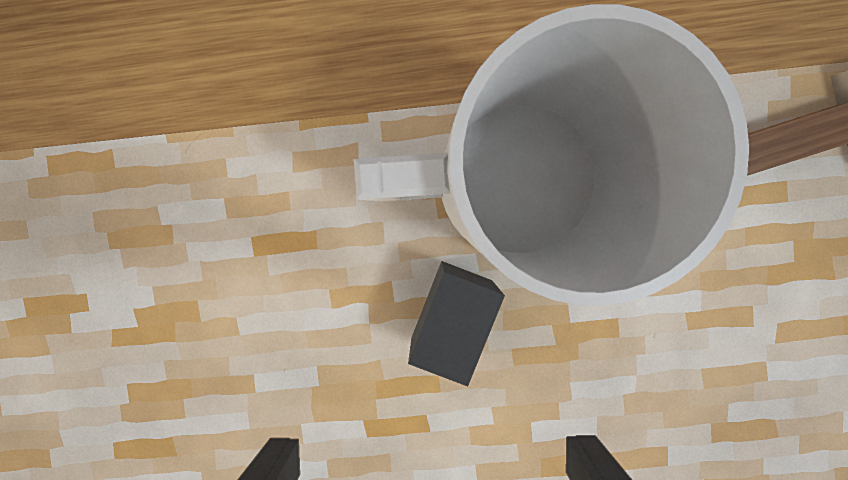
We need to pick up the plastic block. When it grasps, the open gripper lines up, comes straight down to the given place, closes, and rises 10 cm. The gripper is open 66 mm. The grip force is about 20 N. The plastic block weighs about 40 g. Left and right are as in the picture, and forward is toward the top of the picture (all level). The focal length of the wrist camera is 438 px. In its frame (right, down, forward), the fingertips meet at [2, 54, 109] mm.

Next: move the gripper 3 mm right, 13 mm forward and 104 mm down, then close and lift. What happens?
It's held firmly, and lifts cleanly.
